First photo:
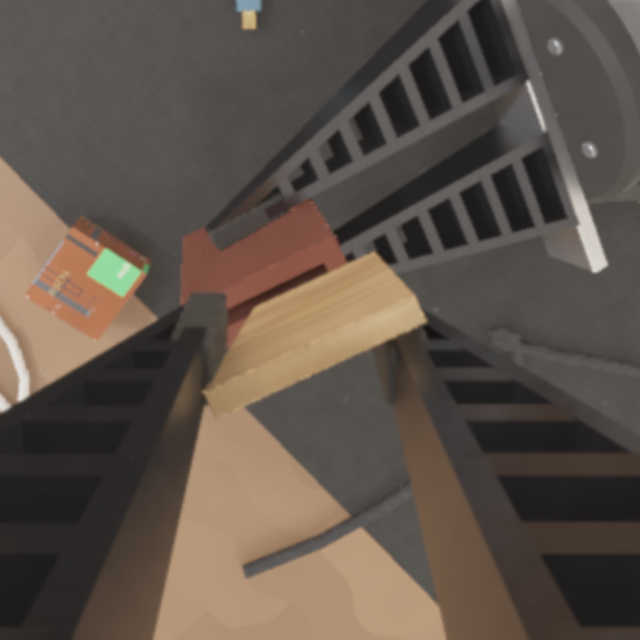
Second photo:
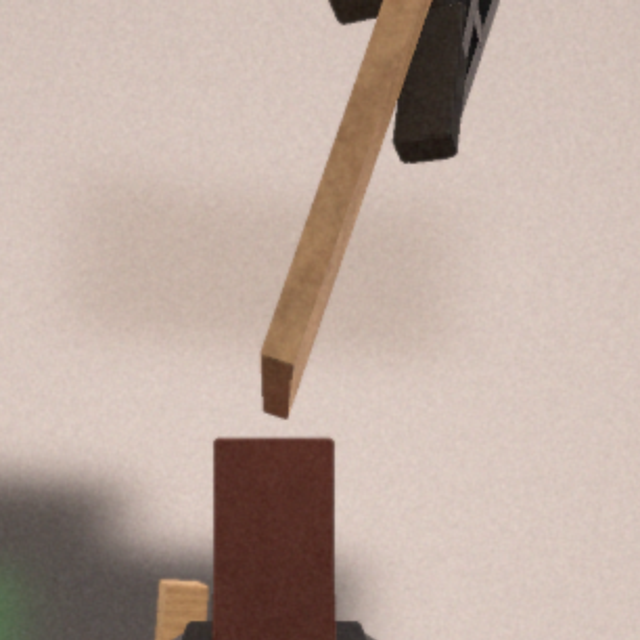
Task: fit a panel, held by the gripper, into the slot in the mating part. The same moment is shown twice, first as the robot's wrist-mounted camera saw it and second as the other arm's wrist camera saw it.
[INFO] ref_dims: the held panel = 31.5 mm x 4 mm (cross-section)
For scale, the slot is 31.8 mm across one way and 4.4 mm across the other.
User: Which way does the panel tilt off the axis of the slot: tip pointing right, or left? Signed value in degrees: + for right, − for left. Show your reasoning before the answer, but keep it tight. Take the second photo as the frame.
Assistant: Tip at [275, 392]
50 mm back along its center line: [392, 54]
If it were straight, that would be at [275, 25]
The difference has a component of 118.2 px right
At about 7.31 px/mm, that's 118.2 / 7.31 = 16.2 mm
Its tail end leans asin(16.2 / 50) = 19° that way, so its tip points left
So: -19
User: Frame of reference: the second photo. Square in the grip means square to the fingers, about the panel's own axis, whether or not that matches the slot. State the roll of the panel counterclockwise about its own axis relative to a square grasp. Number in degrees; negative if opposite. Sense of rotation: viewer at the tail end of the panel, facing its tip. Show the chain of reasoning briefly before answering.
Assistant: Across its tip, its midline runs from [261, 387] to [289, 397]
Square in the fingers, that would run from [262, 389] to [288, 395]
So it's rolled about 25° counterclockwise
So: +25
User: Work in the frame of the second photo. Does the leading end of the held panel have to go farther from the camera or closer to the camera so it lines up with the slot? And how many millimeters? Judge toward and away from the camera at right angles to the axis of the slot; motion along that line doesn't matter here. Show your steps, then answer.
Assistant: The second photo: tip at [275, 392], slot at [273, 455]
The first photo: tip at [317, 287], slot at [269, 297]
Let g be the gap along the axis, d the offset away from the second photo's camera, and s the offset to the right in the second photo
s ≈ 0.2 mm
In the second photo it looks 8.3 mm out along the axis: 0.99 g - 0.11 d = 8.3
In the first photo it looks 11.7 mm across the axis (right is positive): -0.98 d - 0.2 s = 11.7
Solving: g = 7.1 mm, d = -12.0 mm
So: farther, 12.0 mm
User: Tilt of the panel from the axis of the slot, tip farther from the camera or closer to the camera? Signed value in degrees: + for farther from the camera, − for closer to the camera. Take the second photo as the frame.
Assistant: -3
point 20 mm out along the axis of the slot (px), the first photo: [279, 334]
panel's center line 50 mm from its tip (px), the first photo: [315, 325]
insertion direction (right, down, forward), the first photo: [-0.14, -0.25, 0.96]
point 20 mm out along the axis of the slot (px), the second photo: [273, 321]
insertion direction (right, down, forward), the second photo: [0.00, 1.00, -0.05]
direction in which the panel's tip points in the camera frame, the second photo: [-0.32, 0.94, -0.08]
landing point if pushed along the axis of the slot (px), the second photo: [275, 446]
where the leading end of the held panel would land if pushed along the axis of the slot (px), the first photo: [312, 276]
